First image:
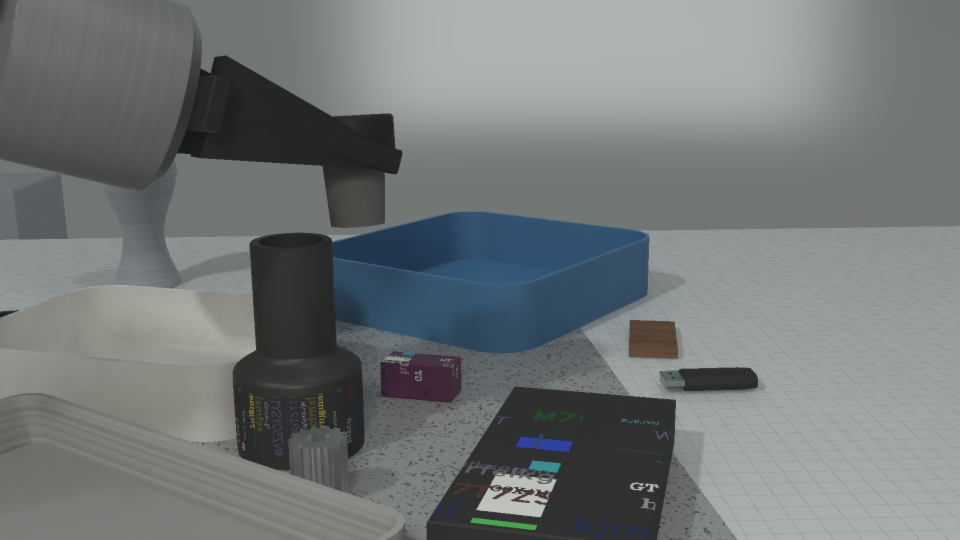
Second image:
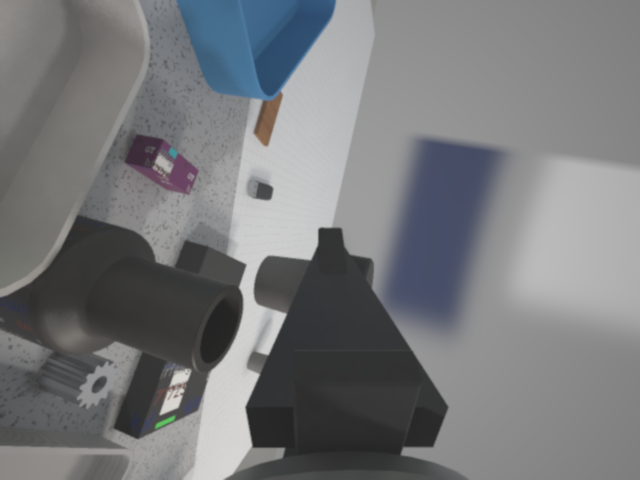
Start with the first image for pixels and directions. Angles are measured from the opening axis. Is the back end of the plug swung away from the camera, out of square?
Yes
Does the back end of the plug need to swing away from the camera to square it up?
No
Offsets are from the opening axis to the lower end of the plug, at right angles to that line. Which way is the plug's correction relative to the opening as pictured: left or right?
Left
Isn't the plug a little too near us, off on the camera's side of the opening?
No
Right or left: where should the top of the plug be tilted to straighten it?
right
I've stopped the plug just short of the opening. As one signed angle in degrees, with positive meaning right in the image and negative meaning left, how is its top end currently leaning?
-2.0°
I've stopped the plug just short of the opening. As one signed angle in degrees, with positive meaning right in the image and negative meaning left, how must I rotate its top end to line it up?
2.0°
